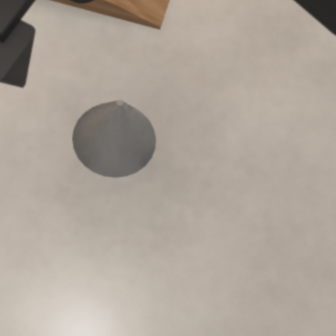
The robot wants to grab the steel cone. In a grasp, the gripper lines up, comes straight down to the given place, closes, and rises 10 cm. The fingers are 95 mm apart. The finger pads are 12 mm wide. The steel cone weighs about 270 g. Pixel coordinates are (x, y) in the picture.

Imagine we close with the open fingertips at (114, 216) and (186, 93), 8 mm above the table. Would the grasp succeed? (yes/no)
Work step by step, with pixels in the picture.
Way in: clear.
The fingers overlap it by 5 mm from their tips.
They meet a corner or a slope.
That's too steep for friction to hold.
Answer: no
